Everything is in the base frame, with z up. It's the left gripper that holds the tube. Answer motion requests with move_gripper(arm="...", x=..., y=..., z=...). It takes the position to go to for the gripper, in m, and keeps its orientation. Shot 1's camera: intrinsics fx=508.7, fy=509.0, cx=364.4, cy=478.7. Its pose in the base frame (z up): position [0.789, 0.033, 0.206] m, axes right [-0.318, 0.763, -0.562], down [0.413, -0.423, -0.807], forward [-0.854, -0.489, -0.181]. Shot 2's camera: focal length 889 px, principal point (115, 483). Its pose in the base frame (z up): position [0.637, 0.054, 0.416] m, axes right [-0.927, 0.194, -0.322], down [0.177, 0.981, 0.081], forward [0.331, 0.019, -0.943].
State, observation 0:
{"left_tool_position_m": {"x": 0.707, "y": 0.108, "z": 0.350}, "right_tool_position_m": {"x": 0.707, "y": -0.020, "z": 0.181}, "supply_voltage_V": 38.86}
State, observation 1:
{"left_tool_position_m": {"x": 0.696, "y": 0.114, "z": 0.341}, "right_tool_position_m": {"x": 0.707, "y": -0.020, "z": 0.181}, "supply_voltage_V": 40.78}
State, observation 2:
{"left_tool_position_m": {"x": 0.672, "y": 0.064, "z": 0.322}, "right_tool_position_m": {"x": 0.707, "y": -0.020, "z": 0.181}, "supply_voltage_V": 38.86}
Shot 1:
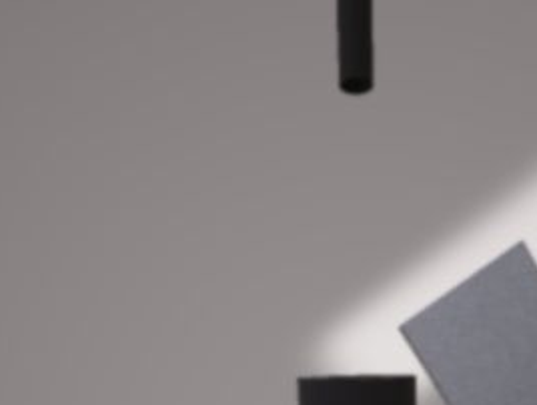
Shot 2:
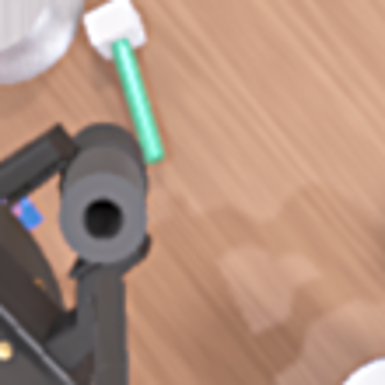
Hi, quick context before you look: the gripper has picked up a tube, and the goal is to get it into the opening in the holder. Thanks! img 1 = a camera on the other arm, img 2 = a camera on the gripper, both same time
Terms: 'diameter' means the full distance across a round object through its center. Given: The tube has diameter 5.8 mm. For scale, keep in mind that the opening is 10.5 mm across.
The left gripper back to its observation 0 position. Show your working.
Now at {"x": 0.672, "y": 0.064, "z": 0.322}
Move by {"x": 0.035, "y": 0.044, "z": 0.028}
x: 0.672 + 0.035 = 0.707
y: 0.064 + 0.044 = 0.108
z: 0.322 + 0.028 = 0.350
Answer: move_gripper(arm="left", x=0.707, y=0.108, z=0.350)

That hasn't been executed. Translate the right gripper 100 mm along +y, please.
move_gripper(arm="right", x=0.707, y=0.080, z=0.181)

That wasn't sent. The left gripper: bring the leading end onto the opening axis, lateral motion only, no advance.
move_gripper(arm="left", x=0.674, y=0.064, z=0.323)
